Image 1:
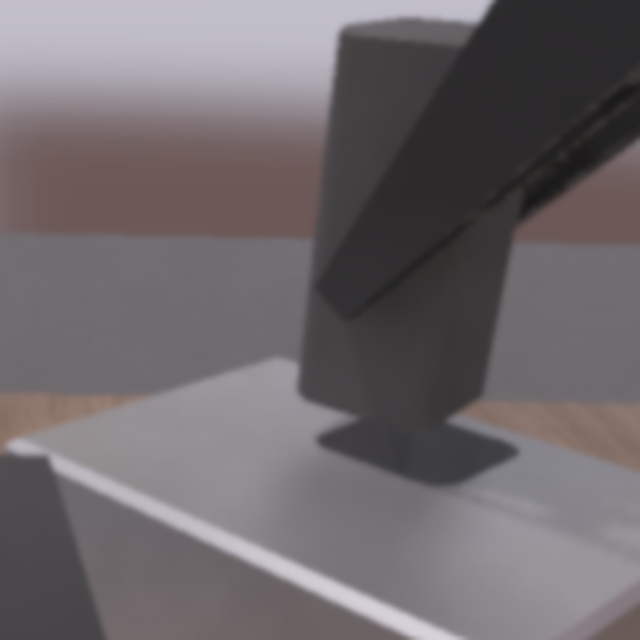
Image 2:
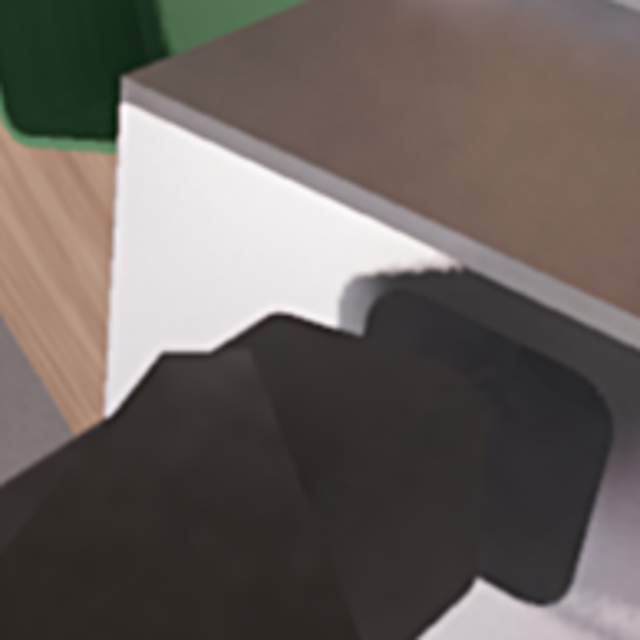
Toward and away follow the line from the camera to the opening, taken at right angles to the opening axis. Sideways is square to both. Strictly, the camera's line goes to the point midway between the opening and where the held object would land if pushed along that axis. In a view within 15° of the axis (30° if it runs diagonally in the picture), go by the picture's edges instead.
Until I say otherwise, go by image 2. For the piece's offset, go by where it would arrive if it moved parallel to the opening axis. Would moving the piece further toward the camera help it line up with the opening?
Yes
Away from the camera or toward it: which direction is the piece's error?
Away from the camera.
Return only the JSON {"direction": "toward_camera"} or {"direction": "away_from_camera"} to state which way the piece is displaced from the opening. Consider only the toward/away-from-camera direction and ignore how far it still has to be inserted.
{"direction": "away_from_camera"}
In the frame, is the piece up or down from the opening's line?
It's up from the line in the frame.
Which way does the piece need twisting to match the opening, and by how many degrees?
Clockwise, 8°
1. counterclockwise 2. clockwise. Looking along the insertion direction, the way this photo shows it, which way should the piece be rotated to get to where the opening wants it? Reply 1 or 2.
2
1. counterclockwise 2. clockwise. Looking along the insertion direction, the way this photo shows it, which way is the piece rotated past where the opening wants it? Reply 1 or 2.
1
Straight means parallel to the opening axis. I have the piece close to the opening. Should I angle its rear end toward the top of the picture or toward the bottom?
Top
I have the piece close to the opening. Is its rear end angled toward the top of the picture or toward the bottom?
Bottom
